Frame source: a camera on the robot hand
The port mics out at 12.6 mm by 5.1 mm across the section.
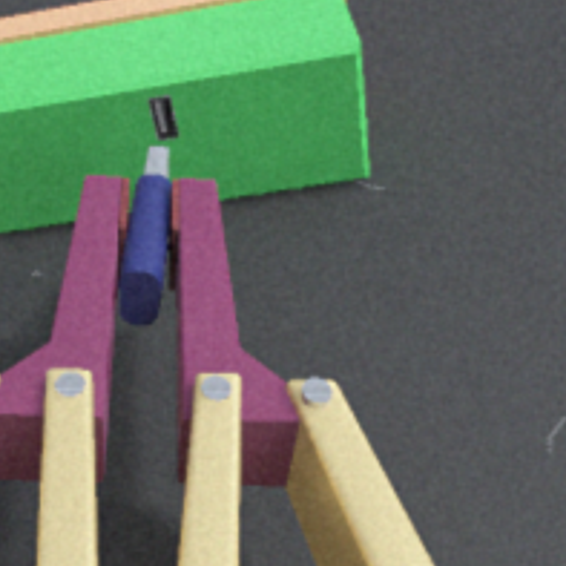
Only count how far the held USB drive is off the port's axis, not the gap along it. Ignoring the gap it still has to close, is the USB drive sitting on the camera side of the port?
Yes

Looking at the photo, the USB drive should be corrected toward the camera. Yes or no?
No

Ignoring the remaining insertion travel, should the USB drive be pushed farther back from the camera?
Yes.

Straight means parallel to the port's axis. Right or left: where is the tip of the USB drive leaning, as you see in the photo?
right

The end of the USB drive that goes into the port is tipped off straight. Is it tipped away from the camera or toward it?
away

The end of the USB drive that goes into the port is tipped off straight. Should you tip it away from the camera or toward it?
toward

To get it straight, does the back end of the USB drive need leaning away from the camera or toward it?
Away from the camera

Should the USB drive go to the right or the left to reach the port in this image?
The right

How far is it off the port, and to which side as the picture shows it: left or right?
1.2 mm to the left

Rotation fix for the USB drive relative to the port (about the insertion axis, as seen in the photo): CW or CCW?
CCW

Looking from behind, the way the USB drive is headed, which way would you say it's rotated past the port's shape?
Clockwise.
